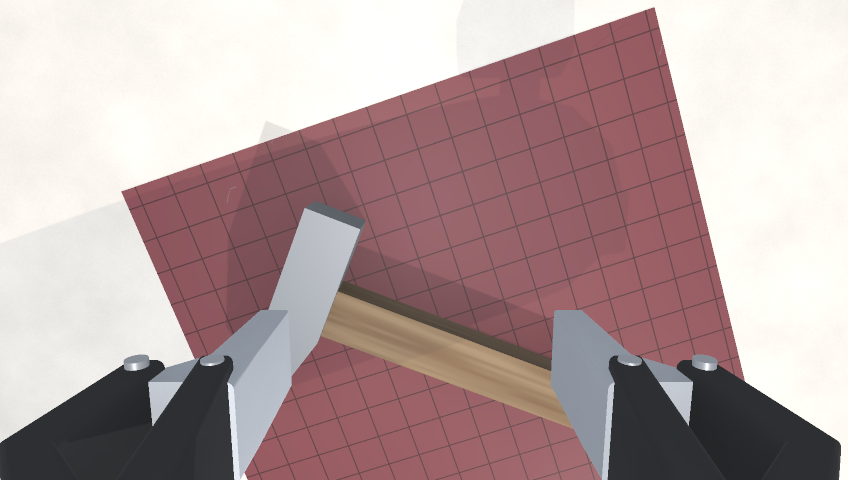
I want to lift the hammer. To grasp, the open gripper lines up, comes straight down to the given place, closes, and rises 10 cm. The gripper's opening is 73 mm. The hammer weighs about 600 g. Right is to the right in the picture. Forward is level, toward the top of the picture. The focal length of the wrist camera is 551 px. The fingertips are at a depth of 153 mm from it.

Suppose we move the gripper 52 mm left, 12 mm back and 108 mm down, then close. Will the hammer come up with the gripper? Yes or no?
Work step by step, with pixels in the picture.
Open fingertips: (235, 286) and (389, 286)
Their height above the table: 38 mm
Way in: clear.
Between the pads: nothing. They close 10 mm short of it.
Answer: No

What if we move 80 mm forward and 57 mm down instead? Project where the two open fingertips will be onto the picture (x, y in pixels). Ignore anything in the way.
(317, 71) and (524, 72)

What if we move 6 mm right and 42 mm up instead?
(272, 428) and (631, 427)
